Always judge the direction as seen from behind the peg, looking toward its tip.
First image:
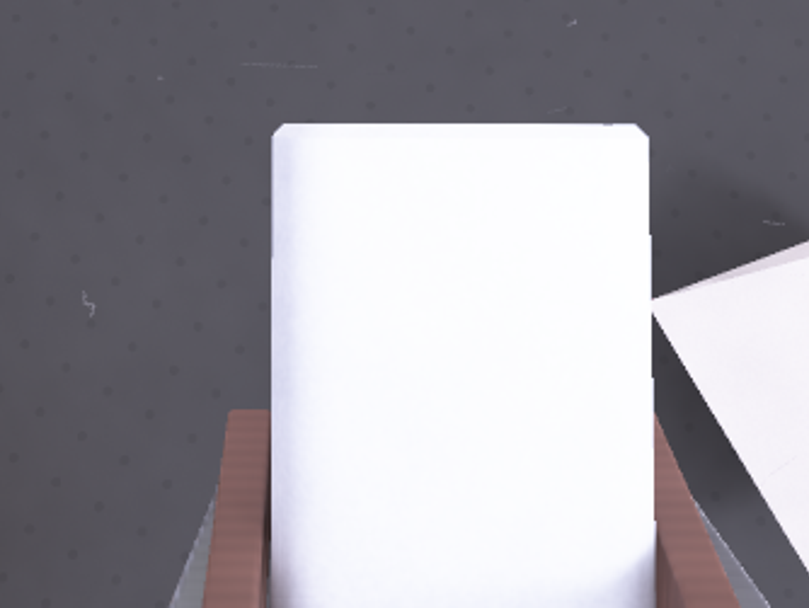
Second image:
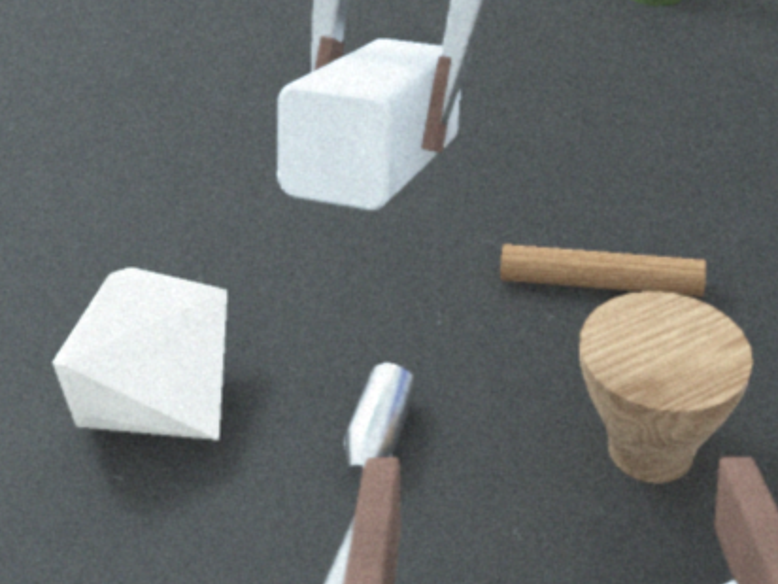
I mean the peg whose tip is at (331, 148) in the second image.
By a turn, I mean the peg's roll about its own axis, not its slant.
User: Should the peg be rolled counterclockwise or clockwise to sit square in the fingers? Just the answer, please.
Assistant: counterclockwise
